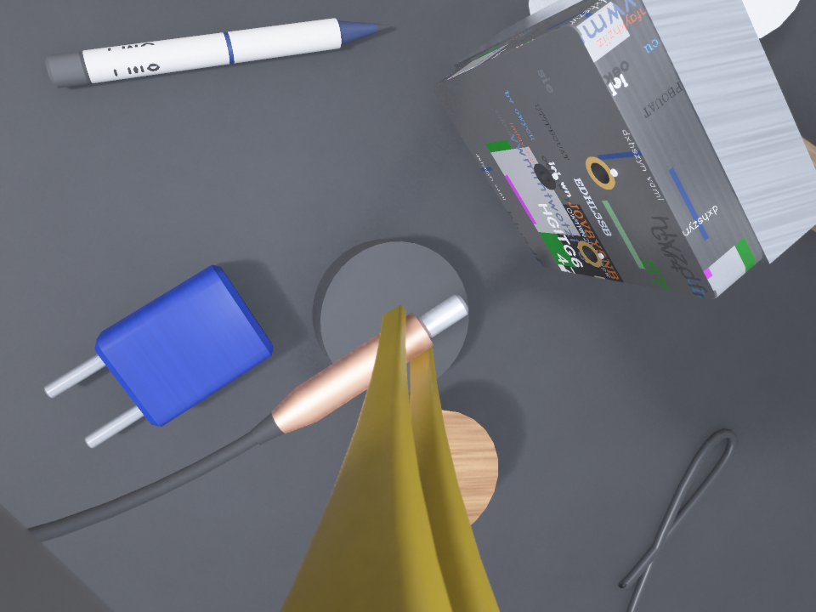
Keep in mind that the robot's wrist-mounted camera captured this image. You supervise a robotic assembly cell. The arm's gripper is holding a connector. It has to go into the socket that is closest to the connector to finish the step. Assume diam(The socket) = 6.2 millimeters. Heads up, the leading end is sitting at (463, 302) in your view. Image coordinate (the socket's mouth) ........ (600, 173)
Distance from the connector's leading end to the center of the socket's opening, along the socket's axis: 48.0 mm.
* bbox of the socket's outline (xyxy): [590, 162, 609, 183]
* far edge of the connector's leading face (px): (463, 303)
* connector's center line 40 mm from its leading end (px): (313, 400)
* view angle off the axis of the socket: 62°
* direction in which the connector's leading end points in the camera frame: [0.84, -0.54, 0.05]
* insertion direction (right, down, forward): [0.78, -0.61, 0.16]
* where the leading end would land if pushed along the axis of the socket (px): (619, 178)
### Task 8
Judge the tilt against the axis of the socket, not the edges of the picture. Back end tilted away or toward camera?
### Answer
away
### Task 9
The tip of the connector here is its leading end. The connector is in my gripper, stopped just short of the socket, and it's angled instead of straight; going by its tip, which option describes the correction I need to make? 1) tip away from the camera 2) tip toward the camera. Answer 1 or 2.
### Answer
1
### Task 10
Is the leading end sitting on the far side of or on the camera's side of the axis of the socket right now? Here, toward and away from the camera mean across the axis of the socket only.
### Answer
camera's side
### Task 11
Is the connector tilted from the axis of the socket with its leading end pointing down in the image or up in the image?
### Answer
down
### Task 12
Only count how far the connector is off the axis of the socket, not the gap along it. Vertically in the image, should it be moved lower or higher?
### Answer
Higher
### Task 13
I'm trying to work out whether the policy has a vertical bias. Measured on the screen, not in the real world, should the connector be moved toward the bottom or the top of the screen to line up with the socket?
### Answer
Top
